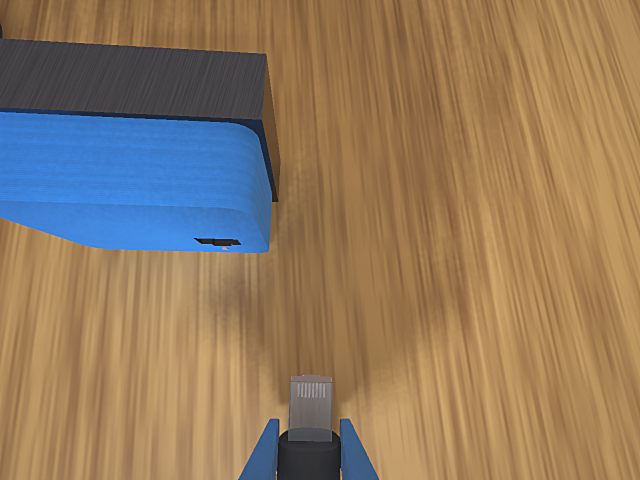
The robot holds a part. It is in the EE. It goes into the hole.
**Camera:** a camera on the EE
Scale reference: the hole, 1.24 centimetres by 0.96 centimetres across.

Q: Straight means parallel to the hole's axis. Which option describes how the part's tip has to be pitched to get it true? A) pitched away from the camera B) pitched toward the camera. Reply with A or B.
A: A
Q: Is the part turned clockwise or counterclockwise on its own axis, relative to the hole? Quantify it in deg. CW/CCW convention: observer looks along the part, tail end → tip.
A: counterclockwise, 2°
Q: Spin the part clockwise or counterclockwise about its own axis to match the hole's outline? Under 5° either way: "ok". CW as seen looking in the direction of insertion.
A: ok
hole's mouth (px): (218, 241)
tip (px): (311, 378)
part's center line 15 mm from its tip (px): (309, 437)
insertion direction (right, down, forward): [0.02, -0.97, 0.24]
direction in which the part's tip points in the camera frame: [0.03, -0.98, 0.19]
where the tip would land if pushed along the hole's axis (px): (314, 246)
